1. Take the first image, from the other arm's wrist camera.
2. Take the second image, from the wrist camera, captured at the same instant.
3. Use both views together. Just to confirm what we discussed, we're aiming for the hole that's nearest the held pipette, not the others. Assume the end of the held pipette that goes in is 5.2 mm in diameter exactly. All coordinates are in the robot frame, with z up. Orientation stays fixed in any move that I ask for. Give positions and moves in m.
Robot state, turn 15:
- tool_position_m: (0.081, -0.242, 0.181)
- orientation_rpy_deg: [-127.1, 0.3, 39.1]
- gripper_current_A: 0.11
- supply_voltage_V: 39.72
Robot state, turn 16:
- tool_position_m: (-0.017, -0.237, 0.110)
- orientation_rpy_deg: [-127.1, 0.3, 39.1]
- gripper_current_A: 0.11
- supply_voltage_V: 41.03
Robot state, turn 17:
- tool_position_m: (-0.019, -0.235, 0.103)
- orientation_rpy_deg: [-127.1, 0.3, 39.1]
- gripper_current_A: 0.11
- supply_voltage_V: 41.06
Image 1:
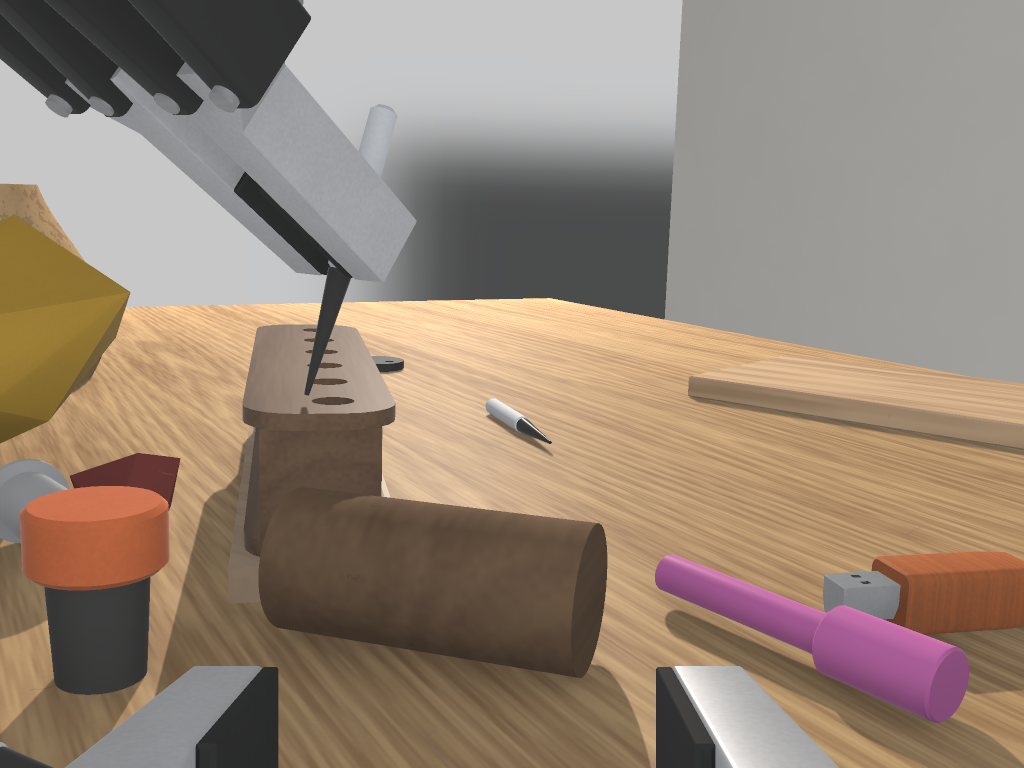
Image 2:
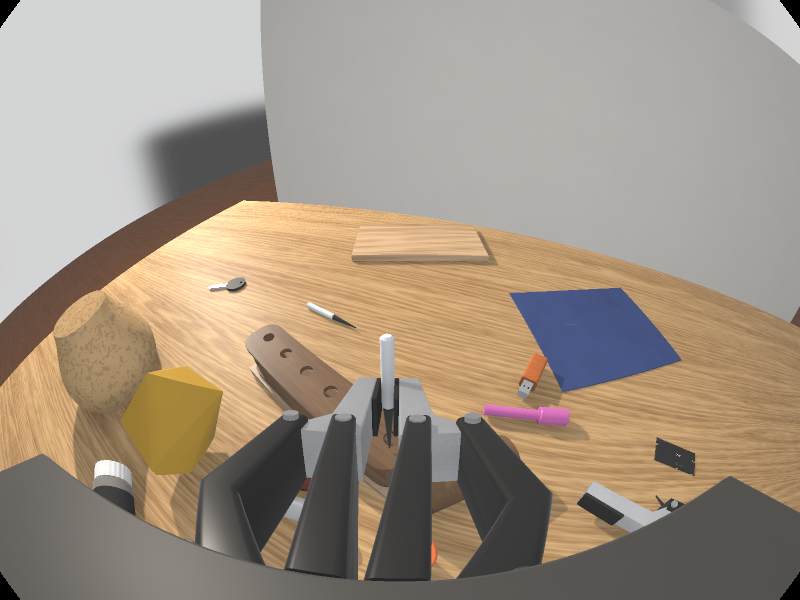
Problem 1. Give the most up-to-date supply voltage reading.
41.06 V

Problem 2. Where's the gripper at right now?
(-0.019, -0.235, 0.103)

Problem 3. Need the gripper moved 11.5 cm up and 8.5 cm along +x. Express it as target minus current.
(0.085, 0.000, 0.115)

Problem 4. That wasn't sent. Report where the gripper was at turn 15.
(0.081, -0.242, 0.181)

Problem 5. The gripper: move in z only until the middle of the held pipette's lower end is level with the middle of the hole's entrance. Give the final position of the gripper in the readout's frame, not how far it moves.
(-0.019, -0.235, 0.101)
